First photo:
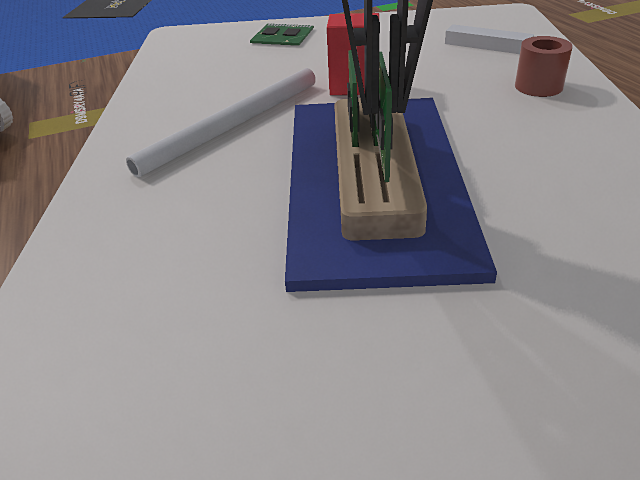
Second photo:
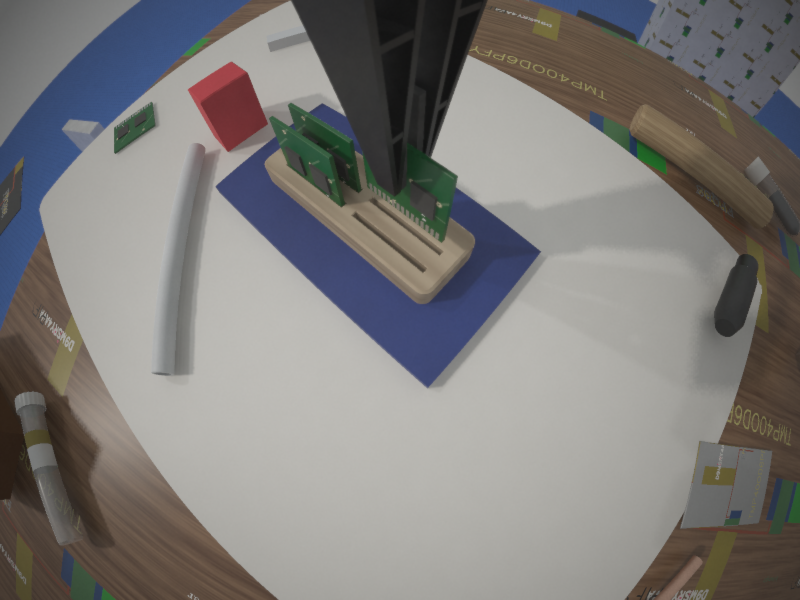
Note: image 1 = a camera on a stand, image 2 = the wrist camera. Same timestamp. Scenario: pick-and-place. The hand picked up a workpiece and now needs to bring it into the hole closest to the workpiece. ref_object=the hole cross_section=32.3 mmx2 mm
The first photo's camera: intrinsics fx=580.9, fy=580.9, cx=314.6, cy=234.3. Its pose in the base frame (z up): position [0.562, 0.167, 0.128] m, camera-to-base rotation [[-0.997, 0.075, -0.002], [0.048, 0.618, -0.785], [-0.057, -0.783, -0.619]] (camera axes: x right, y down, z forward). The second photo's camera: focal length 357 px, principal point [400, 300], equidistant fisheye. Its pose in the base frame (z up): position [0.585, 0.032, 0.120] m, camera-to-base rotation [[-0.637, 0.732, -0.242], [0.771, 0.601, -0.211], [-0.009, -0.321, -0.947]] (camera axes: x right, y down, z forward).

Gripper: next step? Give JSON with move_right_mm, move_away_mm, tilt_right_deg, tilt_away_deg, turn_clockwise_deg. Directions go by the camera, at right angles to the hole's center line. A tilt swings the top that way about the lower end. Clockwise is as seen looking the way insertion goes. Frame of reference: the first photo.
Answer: {"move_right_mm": 0.0, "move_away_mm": -0.2, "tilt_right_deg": 0, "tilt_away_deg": 0, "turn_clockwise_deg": 0}
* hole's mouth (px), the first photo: [382, 175]
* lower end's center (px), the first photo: [382, 157]
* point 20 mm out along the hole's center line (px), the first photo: [383, 125]
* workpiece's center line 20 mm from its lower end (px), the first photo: [383, 104]
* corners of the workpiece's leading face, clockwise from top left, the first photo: [376, 135], [380, 135], [389, 182], [384, 182]
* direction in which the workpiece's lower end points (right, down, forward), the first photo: [0.05, 0.79, 0.62]
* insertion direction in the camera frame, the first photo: [0.06, 0.78, 0.62]
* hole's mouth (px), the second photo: [404, 224]
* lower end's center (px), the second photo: [404, 212]
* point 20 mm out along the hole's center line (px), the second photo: [405, 189]
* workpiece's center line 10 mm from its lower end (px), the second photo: [404, 194]
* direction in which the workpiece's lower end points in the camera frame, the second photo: [0.01, 0.33, 0.95]
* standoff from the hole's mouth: 7.3 mm
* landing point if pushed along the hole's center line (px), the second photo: [404, 224]
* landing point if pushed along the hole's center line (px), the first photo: [382, 175]
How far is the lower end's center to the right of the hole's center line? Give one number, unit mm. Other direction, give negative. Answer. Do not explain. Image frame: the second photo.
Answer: -0.2
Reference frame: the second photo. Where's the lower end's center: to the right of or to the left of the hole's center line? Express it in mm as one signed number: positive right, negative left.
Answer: -0.2
